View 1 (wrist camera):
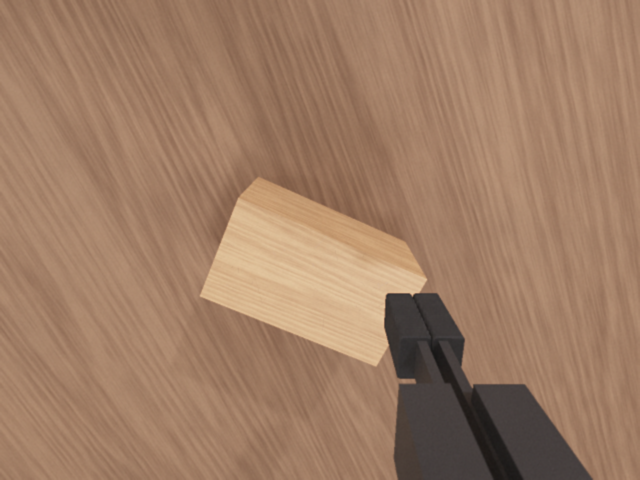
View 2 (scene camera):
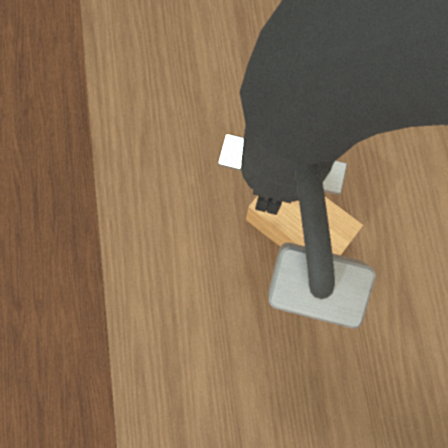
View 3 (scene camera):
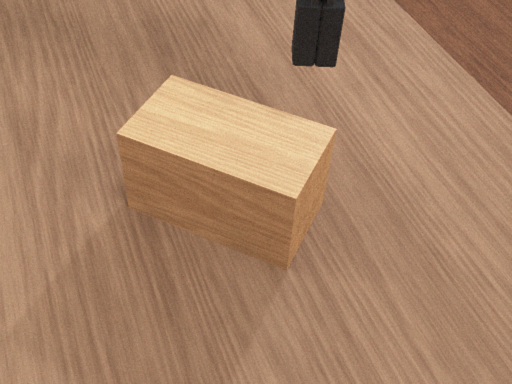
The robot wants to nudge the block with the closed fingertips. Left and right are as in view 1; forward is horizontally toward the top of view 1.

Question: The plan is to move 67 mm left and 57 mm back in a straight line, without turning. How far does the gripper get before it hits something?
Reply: All the way
